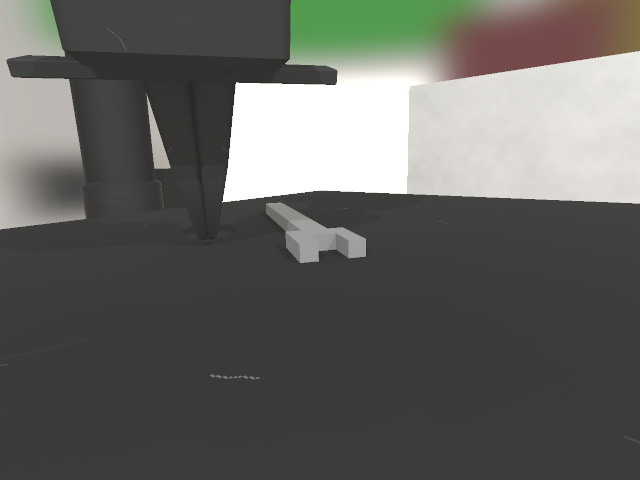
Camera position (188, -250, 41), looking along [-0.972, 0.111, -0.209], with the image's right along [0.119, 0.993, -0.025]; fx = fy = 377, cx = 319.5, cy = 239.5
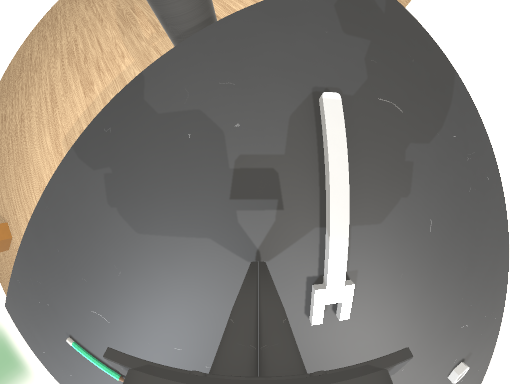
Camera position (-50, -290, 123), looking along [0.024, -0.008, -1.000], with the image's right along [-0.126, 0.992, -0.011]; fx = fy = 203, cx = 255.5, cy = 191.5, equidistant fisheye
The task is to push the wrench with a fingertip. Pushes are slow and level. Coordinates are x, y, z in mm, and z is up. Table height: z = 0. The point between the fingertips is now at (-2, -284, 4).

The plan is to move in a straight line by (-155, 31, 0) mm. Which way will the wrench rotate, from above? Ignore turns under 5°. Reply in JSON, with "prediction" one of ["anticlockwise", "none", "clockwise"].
{"prediction": "none"}

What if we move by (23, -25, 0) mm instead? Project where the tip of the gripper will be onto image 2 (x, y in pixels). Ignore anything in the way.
(215, 290)

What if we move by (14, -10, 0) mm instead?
(240, 282)

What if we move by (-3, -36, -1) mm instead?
(203, 250)

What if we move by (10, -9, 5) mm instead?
(241, 279)
